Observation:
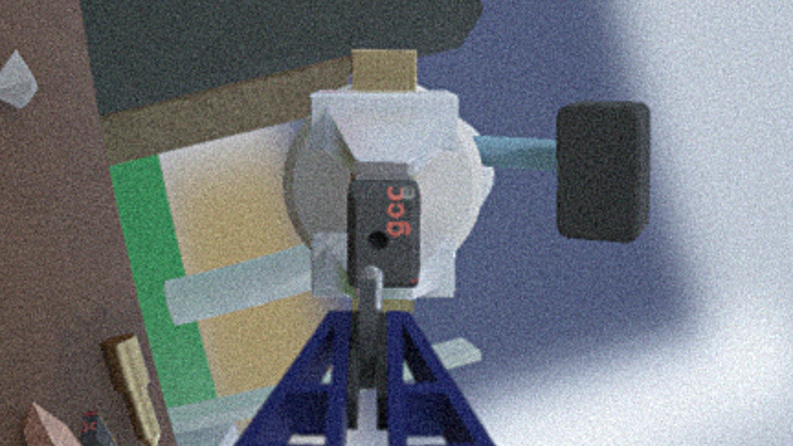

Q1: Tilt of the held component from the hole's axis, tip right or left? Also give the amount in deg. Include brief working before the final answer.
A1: Tip at (371, 276)
30 mm back along its center line: (367, 354)
If it were straight, that would be at (369, 323)
The difference has a component of 2.3 px left
At about 5.52 px/mm, that's 2.3 / 5.52 = 0.4 mm
Its tail end leans asin(0.4 / 30) = 1° that way, so its tip points right
Final answer: right, 1°
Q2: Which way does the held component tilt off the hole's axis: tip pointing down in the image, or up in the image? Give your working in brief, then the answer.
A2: Tip at (371, 276)
30 mm back along its center line: (367, 354)
If it were straight, that would be at (369, 323)
The difference has a component of 32.5 px down in the image
At about 5.1 px/mm, that's 32.5 / 5.1 = 6.4 mm
Its tail end leans asin(6.4 / 30) = 12° that way, so its tip points up in the image
Final answer: up
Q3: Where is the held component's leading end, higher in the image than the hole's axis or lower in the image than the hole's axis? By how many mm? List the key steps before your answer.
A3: Tip at (371, 276), hole at (378, 240)
Gap along the axis ≈ 29.3 mm
Pushed straight in, it lands at (372, 243)
Its miss has a component of 2.6 px down in the image
Scale that way ≈ 3.86 px/mm
Offset = 2.6 / 3.86 = 0.7 mm
Final answer: lower, 0.7 mm
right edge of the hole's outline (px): (388, 240)
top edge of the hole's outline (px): (378, 230)
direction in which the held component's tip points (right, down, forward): [-0.01, -0.32, 0.95]
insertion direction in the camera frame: [-0.02, -0.11, 0.99]
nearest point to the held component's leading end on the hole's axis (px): (377, 273)
